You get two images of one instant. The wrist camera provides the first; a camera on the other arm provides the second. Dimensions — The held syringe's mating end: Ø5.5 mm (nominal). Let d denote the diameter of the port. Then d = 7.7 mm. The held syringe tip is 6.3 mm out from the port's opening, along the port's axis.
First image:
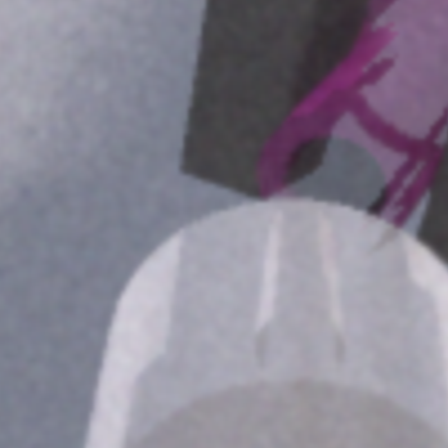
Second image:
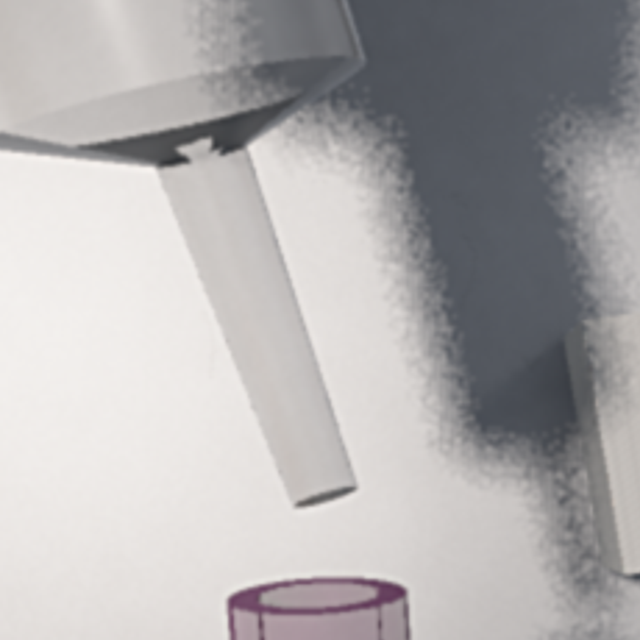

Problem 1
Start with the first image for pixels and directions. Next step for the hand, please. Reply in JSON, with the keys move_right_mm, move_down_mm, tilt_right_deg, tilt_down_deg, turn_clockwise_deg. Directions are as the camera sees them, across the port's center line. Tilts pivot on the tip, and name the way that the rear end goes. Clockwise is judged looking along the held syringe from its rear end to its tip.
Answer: {"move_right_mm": 1.1, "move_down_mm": -1.6, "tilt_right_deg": -15, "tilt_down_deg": -1, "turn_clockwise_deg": 0}
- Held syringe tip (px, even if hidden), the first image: x=301, y=234
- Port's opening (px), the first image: x=335, y=185
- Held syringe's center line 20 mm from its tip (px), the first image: x=300, y=338
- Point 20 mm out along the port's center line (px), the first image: x=255, y=281
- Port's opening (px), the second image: x=318, y=595
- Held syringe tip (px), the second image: x=325, y=497
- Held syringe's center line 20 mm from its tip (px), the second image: x=212, y=188
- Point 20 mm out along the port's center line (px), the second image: x=294, y=283
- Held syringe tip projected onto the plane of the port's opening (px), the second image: x=332, y=588
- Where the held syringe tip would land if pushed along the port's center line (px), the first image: x=324, y=205
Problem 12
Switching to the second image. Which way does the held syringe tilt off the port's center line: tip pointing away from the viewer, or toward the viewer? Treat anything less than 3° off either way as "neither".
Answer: neither
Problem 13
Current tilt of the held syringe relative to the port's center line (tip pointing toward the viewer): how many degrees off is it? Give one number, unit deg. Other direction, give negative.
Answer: -0.8
